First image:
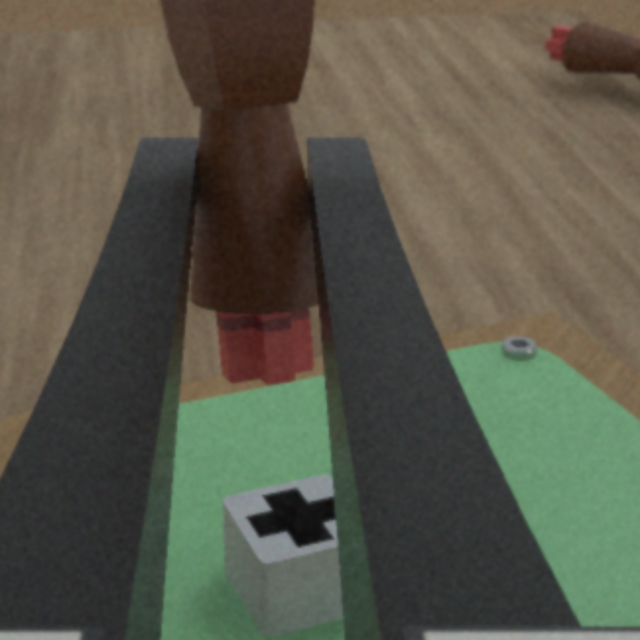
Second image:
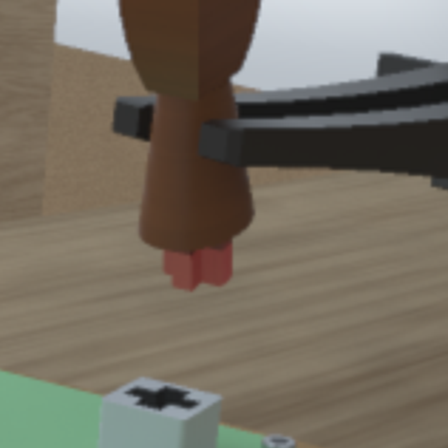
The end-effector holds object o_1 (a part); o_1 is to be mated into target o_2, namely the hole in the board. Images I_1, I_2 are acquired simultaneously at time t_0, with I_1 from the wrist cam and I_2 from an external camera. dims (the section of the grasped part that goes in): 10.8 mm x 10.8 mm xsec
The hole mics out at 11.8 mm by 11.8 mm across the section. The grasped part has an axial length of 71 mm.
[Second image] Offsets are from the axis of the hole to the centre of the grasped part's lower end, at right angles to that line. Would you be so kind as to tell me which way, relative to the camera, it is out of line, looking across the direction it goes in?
Toward the camera
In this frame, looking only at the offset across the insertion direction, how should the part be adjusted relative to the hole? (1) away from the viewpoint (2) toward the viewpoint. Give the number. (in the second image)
1
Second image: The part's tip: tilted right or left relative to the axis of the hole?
Right
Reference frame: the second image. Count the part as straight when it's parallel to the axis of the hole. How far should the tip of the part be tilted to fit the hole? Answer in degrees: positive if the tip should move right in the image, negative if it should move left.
-6°
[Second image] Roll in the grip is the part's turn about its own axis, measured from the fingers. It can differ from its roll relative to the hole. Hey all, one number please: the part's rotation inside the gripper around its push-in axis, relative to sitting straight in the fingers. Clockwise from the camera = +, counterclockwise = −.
-17°
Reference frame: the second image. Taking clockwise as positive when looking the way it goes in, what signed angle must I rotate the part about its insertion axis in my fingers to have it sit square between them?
17°
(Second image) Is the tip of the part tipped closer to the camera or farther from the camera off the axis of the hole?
Farther
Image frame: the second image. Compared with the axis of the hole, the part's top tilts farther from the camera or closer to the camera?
Closer
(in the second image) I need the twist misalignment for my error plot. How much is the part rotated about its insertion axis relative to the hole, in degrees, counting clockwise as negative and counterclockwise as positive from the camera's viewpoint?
-3°
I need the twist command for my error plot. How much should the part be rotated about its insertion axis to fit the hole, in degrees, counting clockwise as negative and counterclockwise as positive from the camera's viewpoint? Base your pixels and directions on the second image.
3°
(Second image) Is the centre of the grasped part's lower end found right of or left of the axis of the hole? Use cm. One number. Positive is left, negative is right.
-0.36
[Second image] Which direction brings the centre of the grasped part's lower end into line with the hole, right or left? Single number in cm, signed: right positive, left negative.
-0.36
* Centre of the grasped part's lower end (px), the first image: (268, 374)
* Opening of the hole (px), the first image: (297, 516)
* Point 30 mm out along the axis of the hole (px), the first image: (296, 304)
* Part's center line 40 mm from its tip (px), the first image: (238, 46)
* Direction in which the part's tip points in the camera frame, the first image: [0.09, 0.99, 0.10]
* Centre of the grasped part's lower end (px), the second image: (197, 276)
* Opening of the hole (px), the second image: (162, 397)
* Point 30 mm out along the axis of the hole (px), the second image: (180, 220)
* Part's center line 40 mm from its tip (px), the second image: (193, 35)
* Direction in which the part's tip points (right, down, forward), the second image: [-0.01, 0.84, 0.54]
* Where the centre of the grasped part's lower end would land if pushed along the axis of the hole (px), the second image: (184, 402)
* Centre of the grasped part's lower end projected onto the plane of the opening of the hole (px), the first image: (270, 524)
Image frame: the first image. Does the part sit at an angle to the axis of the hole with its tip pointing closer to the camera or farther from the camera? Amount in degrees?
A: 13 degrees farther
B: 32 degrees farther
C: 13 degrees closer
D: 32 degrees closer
C
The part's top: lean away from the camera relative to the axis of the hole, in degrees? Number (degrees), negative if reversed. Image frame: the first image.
13
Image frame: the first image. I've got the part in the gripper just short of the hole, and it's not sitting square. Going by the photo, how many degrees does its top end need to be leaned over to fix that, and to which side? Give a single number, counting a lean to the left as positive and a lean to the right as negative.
-5°
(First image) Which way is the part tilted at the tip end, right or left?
Right
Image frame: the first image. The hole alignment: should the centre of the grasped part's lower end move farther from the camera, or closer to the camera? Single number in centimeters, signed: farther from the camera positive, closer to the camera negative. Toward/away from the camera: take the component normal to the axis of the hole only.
0.17
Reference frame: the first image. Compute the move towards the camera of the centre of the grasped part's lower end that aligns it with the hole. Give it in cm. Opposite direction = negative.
-0.17
